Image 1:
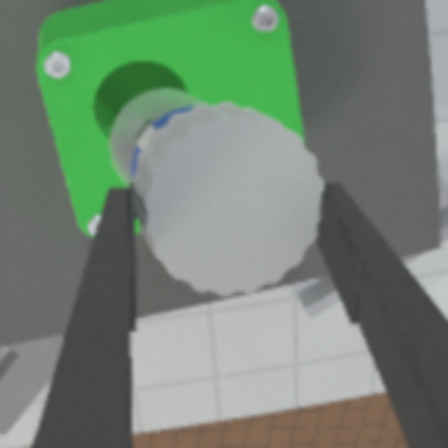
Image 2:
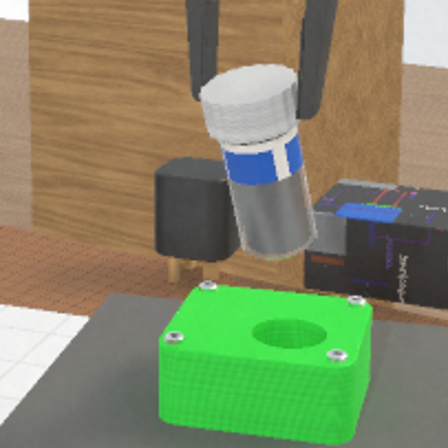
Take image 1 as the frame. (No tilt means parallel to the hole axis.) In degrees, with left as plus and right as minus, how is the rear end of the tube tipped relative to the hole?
-9°
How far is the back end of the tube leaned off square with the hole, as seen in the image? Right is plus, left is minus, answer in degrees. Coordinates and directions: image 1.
9°
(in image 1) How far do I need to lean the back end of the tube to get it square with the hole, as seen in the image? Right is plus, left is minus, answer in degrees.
-9°
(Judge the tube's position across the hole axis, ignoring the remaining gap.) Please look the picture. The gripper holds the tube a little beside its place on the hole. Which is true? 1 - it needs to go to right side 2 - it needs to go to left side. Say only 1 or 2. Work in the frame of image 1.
2
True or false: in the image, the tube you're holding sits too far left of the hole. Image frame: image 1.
False
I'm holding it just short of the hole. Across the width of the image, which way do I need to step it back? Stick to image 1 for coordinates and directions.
To the left.
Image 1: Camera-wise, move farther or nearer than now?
Farther
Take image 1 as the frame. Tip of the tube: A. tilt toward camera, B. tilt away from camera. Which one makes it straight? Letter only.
A
